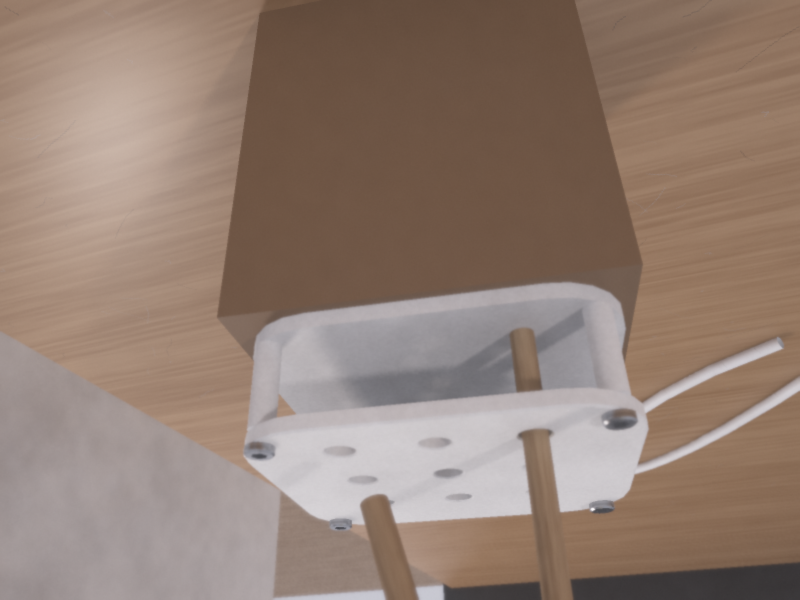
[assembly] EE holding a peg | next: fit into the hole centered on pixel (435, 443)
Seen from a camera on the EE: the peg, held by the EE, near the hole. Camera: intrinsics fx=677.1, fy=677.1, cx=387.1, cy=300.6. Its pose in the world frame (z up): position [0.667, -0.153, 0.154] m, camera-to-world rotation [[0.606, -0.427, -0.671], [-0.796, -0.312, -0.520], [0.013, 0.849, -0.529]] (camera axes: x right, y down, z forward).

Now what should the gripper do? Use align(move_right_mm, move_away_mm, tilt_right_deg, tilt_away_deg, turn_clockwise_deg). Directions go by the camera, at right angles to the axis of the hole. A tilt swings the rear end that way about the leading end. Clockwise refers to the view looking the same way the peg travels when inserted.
align(10.3, 8.4, -15, 13, 0)
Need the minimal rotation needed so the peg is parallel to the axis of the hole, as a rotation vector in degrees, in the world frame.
[-4, -20, 0]
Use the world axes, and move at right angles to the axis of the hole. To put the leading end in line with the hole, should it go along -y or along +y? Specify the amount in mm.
-y, 13.3 mm
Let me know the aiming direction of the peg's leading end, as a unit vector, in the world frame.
[-0.34, 0.06, -0.94]
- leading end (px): [374, 502]
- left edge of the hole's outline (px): [418, 444]
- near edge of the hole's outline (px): [435, 437]
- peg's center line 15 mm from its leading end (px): [401, 597]
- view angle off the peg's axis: 62 degrees
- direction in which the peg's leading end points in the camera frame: [-0.27, -0.67, 0.69]
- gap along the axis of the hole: 12.2 mm
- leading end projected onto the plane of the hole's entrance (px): [373, 427]
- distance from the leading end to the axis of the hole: 13.3 mm
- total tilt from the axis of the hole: 20 degrees
